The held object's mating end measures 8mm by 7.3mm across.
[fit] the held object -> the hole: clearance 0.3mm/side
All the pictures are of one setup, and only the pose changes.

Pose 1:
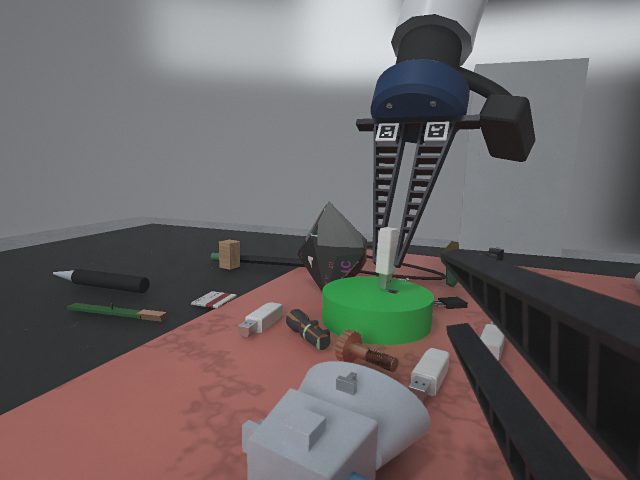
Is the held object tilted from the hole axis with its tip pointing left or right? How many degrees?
left, 2°
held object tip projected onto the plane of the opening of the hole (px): (384, 289)
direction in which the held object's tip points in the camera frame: [-0.05, 0.98, 0.20]

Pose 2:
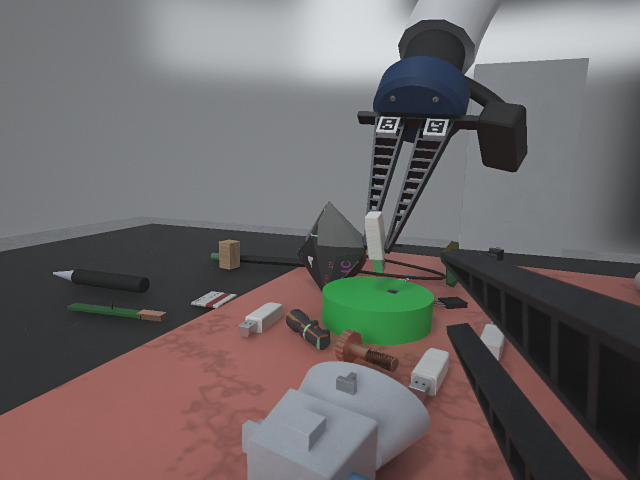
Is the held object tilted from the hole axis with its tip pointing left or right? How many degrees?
right, 8°
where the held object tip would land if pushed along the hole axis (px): (378, 289)
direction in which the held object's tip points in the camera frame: [0.17, 0.89, 0.43]

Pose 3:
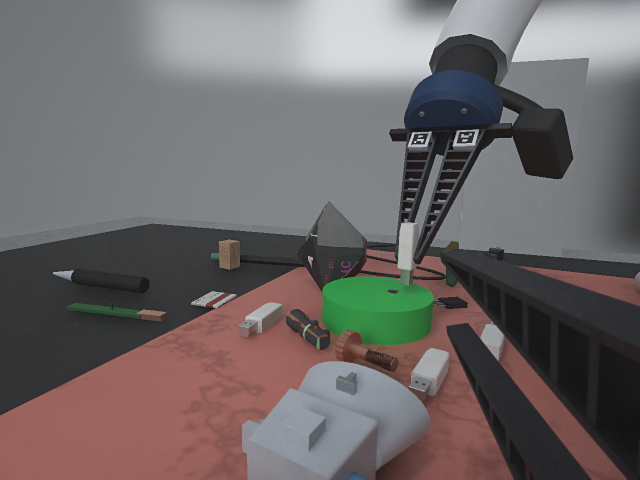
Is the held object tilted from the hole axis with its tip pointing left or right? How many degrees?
0°
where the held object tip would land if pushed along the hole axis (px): (405, 291)
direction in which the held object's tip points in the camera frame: [-0.02, 0.99, 0.16]

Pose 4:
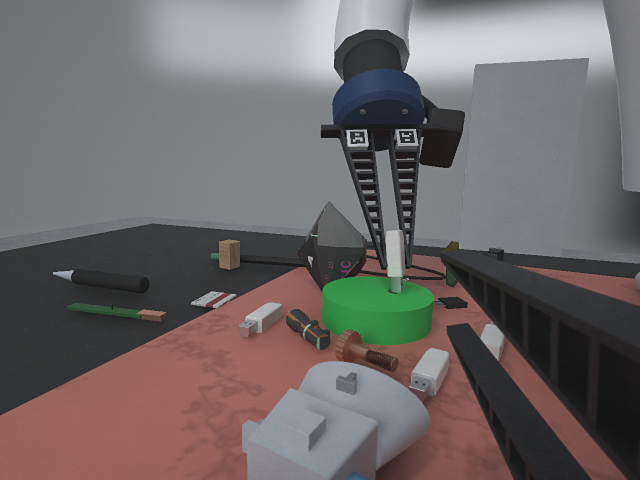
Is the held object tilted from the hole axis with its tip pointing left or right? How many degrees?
right, 6°
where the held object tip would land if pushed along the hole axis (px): (397, 292)
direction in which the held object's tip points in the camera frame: [0.07, 0.99, 0.08]

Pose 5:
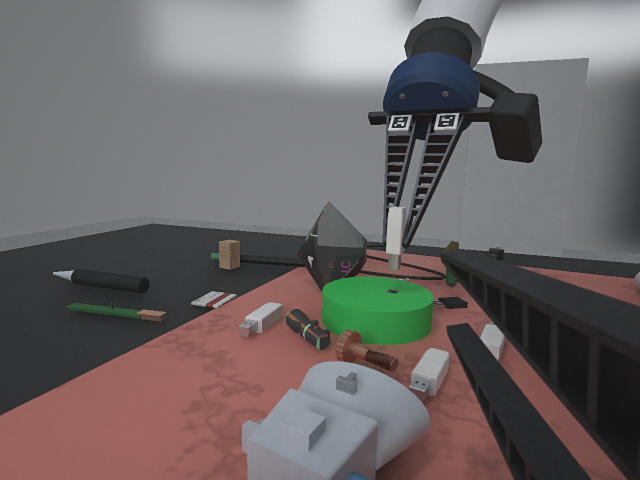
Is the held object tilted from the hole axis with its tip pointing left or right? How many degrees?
0°
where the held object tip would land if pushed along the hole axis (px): (392, 291)
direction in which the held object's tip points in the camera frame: [-0.02, 0.98, 0.19]

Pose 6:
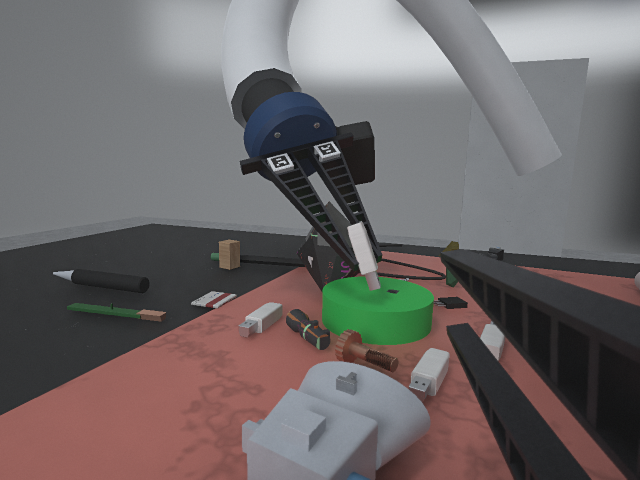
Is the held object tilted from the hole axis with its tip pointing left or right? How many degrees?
right, 21°
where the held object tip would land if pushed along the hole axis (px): (374, 304)
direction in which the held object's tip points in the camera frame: [0.31, 0.95, 0.02]

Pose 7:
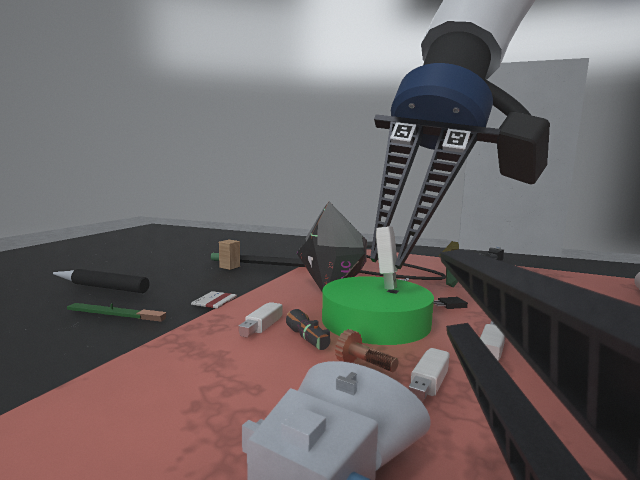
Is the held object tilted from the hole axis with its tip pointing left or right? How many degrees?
right, 9°
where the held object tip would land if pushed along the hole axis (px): (390, 293)
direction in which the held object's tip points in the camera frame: [0.11, 0.99, 0.04]

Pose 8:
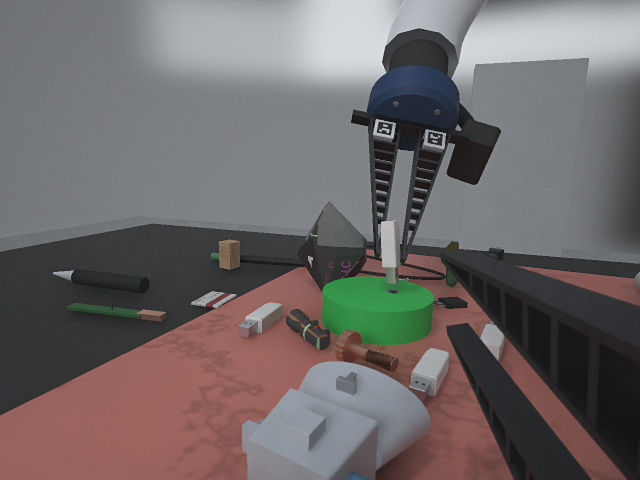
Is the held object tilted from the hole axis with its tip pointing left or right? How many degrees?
right, 6°
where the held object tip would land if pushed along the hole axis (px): (391, 292)
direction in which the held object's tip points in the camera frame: [0.06, 0.99, 0.08]
